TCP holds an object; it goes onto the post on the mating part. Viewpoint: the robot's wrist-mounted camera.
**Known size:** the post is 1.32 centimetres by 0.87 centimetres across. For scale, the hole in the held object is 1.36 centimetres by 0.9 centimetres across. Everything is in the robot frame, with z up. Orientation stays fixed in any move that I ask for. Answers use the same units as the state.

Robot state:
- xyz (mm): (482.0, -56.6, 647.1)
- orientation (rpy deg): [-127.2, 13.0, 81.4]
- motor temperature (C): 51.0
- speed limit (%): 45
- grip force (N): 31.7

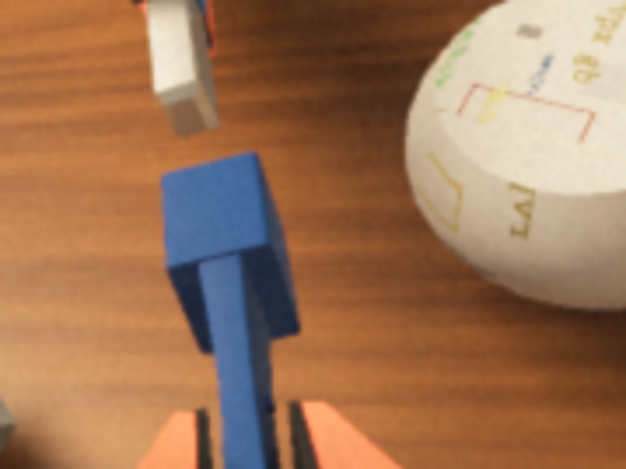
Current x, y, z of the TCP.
(482.0, -56.6, 647.1)
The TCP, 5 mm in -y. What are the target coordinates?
(482.0, -61.6, 647.1)
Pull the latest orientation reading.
[-127.2, 13.0, 81.4]
